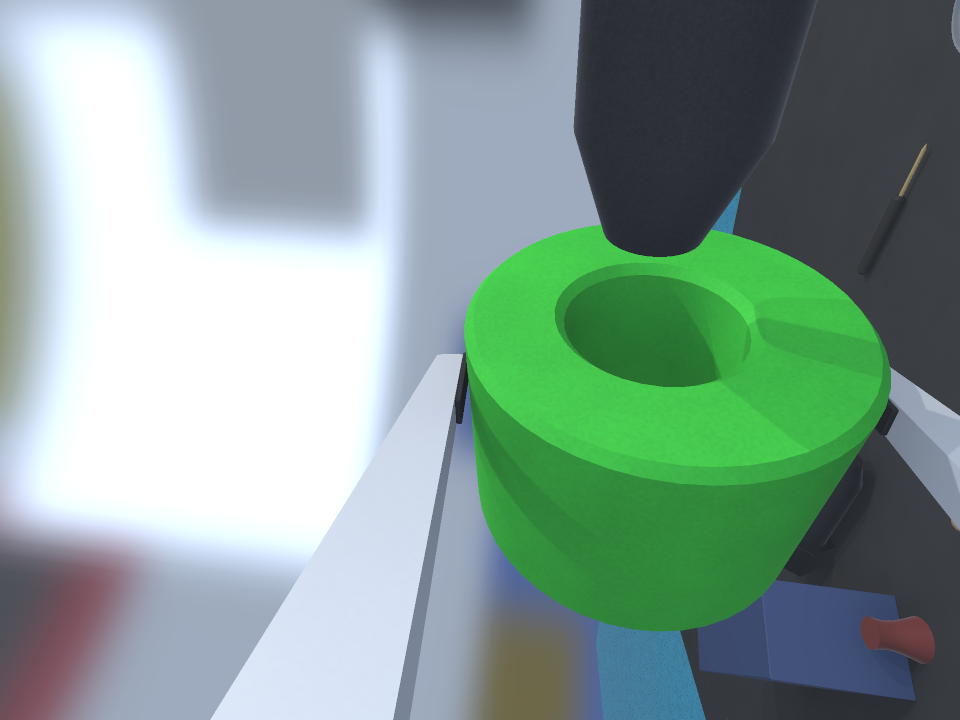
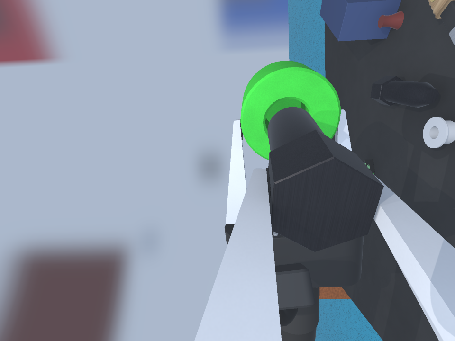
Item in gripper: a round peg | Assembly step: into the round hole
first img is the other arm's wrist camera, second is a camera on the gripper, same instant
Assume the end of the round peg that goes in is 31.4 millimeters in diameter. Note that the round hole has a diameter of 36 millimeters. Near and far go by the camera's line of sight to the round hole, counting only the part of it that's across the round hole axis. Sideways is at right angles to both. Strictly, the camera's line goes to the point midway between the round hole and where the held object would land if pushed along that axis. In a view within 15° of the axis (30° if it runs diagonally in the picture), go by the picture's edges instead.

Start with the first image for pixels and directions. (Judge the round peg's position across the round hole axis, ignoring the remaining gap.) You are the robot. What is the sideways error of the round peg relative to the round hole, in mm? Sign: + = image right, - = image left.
-4 mm
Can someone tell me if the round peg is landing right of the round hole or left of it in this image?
It's landing left of it.
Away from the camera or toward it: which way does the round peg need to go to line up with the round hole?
toward
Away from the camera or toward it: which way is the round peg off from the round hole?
away
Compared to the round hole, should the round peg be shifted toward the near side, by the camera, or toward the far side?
Toward the near side, 5 mm.
